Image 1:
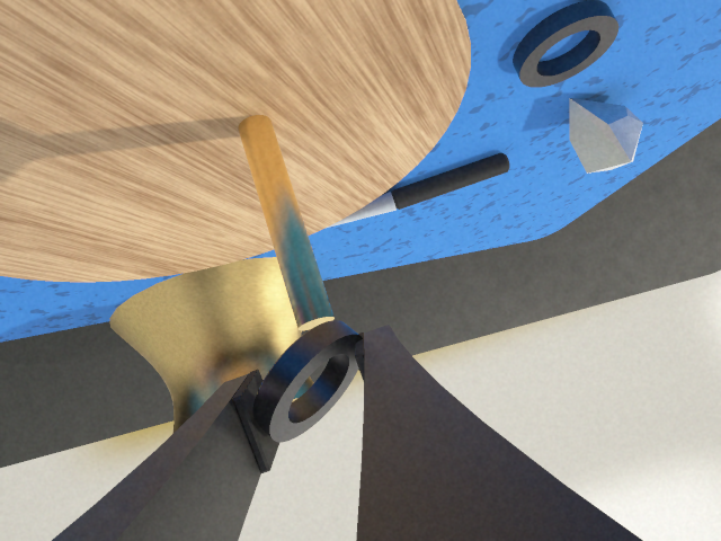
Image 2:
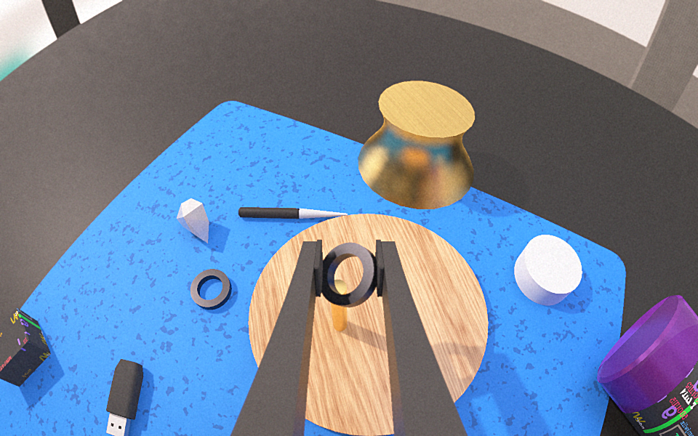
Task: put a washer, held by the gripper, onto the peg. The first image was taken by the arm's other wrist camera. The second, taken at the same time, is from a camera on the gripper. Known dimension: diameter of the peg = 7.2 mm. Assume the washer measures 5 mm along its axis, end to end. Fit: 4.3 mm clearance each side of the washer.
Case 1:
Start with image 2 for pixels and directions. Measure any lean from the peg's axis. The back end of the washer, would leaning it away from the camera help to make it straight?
Yes
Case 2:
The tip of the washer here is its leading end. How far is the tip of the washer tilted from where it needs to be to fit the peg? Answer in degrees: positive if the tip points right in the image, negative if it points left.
+32°
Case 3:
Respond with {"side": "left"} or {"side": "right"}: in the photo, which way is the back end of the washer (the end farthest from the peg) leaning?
{"side": "left"}
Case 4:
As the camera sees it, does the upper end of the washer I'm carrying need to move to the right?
Yes
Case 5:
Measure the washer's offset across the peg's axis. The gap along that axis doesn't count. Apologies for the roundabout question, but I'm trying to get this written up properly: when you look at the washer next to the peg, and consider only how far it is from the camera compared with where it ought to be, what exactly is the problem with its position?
It's too far from the camera
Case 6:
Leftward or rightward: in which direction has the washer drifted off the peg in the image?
Rightward
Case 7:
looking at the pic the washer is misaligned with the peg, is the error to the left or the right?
to the right
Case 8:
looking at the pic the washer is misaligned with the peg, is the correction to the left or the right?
to the left
